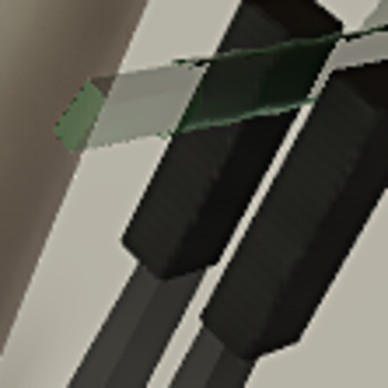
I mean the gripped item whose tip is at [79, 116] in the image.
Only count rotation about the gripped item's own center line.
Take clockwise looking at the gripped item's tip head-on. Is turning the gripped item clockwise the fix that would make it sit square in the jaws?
No

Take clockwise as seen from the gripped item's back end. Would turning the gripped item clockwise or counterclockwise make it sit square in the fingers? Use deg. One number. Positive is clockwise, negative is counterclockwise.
10
